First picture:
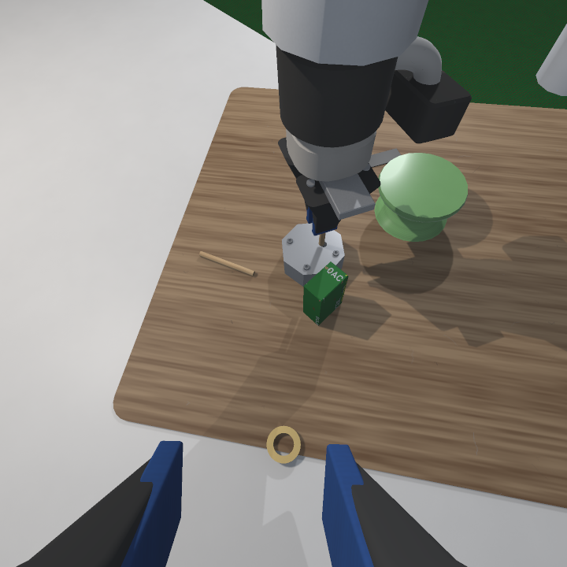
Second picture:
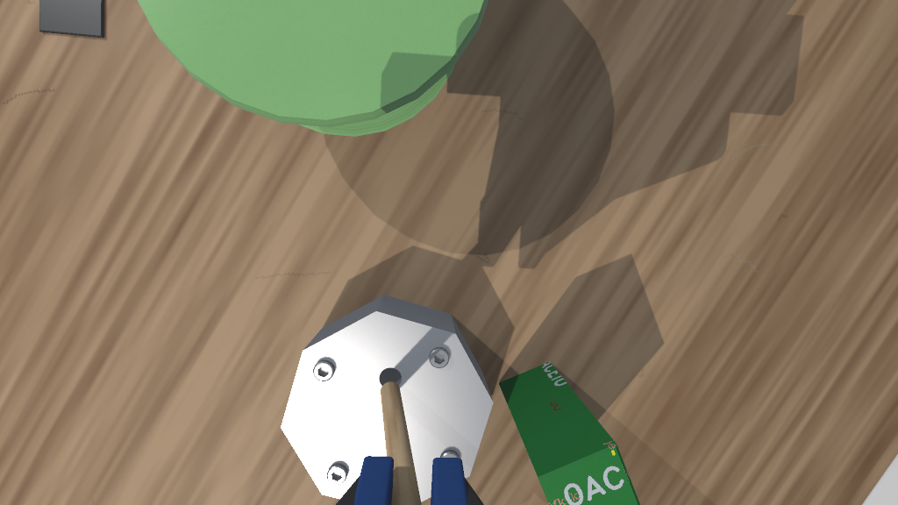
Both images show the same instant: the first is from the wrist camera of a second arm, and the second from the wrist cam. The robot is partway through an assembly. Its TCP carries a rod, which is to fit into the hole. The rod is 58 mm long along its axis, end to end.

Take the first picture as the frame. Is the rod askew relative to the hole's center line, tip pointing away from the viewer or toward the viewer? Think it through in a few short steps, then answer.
If it were straight, the rod would be seen about 34° from end-on
It's seen about 25° from end-on
Its rear end leans 34 - 25 = 9° toward the viewer, so its tip points away from the viewer
Final answer: Away
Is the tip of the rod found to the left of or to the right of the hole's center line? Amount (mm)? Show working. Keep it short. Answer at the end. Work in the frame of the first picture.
Tip at (321, 243), hole at (323, 244)
Gap along the axis ≈ 2.8 mm
Pushed straight in, it lands at (321, 245)
Its miss has a component of 2.2 px to the left
Scale that way ≈ 1.12 px/mm
Offset = 2.2 / 1.12 = 2.0 mm
Final answer: 2.0 mm left
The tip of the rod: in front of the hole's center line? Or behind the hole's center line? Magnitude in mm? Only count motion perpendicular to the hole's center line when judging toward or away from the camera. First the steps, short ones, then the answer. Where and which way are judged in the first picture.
The first picture: tip at (321, 243), hole at (323, 244)
The second picture: tip at (390, 390), hole at (390, 378)
Let g be the gap along the axis, d the offset away from the first picture's camera, and s the offset to the right in the first picture
s ≈ -1.9 mm
In the first picture it looks 0.5 mm out along the axis: 0.55 g + 0.83 d = 0.5
In the second picture it looks 0.6 mm across the axis (right is positive): -0.96 d + 0.3 s = 0.6
Solving: g = 2.7 mm, d = -1.2 mm
Final answer: 1.2 mm in front
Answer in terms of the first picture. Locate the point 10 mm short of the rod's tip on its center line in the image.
(322, 238)
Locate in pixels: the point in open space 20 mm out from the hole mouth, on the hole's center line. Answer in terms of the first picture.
(324, 231)
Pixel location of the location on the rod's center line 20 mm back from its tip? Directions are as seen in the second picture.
(396, 432)
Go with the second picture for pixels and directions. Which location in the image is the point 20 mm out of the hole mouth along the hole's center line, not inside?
(383, 411)
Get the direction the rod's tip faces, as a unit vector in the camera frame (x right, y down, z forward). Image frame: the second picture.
[-0.19, -0.17, 0.97]
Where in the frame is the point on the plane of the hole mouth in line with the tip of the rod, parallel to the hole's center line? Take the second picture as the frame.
(391, 386)
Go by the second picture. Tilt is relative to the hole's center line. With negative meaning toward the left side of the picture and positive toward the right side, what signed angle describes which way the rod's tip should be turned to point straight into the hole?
+9°
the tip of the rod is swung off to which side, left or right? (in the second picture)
left
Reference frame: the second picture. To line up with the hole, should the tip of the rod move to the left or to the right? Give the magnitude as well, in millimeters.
0.6 mm left
